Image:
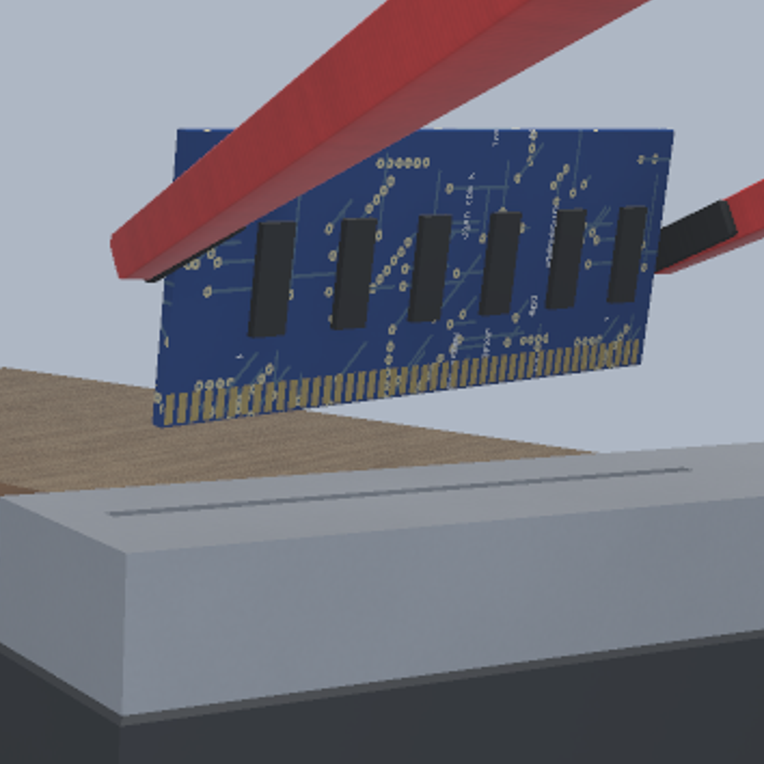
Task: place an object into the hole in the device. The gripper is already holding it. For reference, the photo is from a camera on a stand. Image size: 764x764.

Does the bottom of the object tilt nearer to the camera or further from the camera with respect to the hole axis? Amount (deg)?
Further, 5 degrees
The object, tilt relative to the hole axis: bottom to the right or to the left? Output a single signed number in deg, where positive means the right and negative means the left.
-4
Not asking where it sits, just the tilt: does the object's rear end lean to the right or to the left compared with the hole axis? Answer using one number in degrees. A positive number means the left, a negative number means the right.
-4
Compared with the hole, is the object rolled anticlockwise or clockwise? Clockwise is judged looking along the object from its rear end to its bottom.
Anticlockwise
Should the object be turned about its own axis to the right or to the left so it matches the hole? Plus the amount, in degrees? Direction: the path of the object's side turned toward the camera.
Left, 13 degrees
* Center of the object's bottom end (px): (425, 391)
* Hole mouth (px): (424, 489)
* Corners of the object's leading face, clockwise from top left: (167, 423), (622, 364), (631, 366), (176, 426)
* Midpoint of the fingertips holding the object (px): (421, 260)
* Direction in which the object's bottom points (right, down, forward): [-0.09, 0.97, 0.23]
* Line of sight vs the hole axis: 80 degrees
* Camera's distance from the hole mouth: 26.4 cm
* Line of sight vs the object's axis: 78 degrees
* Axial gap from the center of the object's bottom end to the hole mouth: 13.4 mm
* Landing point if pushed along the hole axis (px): (420, 492)
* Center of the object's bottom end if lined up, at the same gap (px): (429, 389)
